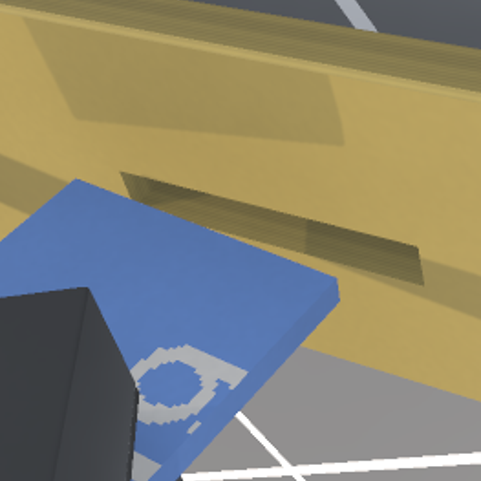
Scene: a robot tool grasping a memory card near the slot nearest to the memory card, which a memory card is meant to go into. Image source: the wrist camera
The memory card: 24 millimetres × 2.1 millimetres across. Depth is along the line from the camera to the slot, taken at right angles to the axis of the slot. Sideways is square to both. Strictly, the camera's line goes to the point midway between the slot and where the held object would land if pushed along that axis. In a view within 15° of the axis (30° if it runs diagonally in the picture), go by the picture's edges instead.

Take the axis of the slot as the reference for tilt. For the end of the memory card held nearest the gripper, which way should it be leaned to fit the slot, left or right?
right
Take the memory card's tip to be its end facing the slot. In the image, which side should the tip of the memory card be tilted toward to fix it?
Left
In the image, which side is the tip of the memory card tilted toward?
Right
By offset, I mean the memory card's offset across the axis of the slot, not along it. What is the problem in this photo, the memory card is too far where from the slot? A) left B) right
A
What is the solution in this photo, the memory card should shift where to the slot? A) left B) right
B
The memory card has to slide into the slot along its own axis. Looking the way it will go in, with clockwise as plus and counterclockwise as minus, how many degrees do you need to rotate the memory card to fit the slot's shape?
-2°
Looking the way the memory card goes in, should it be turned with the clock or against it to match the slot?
Against it
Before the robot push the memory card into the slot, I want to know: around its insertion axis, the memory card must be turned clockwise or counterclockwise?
Counterclockwise
